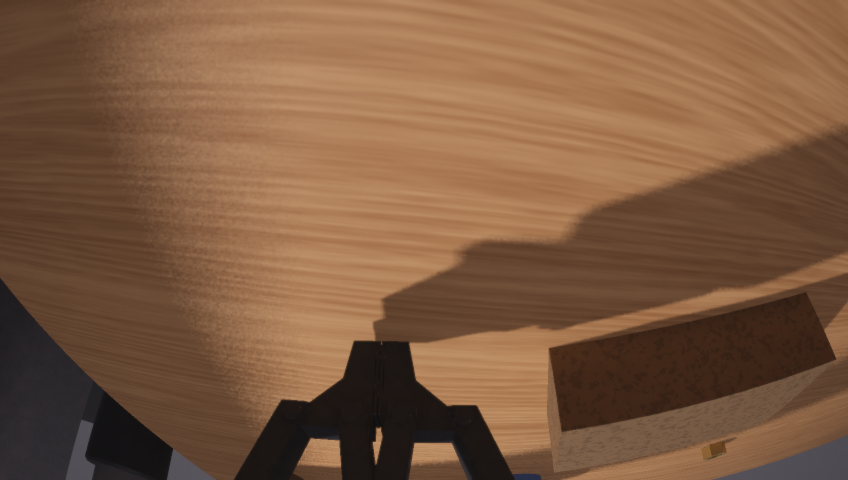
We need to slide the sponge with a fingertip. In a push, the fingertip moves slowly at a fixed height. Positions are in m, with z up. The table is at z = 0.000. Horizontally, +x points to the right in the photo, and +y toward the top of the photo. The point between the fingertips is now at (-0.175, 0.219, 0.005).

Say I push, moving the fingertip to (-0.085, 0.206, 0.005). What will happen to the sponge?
It slides, and turns clockwise by about 15° (seen from above).
